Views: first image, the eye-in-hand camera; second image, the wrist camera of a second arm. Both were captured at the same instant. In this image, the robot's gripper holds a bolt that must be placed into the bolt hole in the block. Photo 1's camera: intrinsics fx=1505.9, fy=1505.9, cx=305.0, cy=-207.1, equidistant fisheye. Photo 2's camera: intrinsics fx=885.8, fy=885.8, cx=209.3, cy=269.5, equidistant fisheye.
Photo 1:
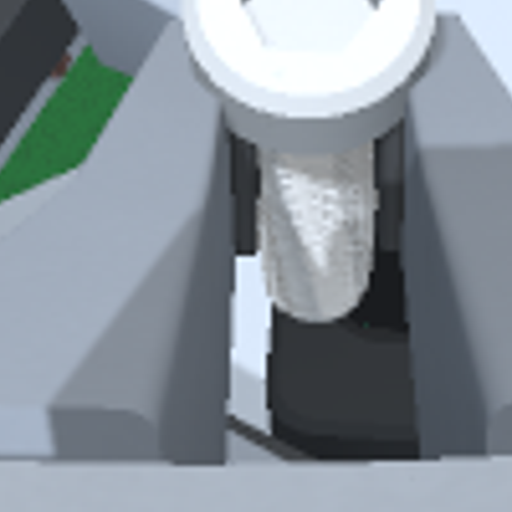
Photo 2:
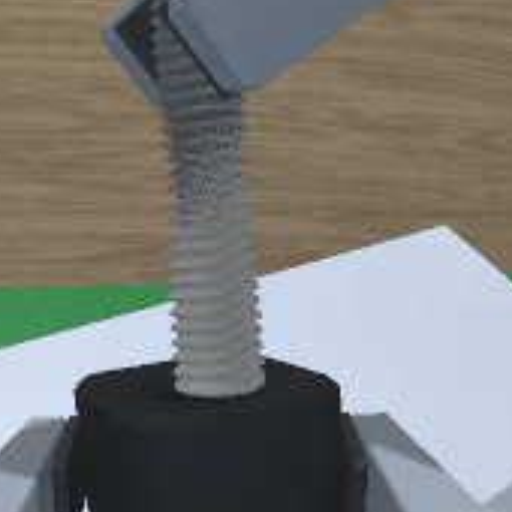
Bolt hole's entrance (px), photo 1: [389, 277]
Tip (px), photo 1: [316, 273]
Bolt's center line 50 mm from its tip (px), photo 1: [311, 84]
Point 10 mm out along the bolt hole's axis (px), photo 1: [393, 247]
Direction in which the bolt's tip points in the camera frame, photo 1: [0.02, 0.59, 0.81]
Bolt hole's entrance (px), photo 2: [190, 386]
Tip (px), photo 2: [220, 386]
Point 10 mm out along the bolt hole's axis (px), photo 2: [184, 314]
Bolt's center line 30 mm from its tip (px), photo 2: [205, 149]
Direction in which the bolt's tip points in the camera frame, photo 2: [0.06, 0.99, 0.11]
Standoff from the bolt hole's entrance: 1.4 mm
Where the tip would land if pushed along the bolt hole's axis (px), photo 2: [221, 396]
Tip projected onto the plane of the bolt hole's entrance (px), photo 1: [316, 277]
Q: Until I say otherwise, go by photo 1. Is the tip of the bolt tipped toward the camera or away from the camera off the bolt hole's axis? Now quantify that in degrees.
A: Away, 1°
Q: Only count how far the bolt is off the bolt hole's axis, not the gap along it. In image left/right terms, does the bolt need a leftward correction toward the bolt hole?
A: No
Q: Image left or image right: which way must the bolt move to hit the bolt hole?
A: Image right
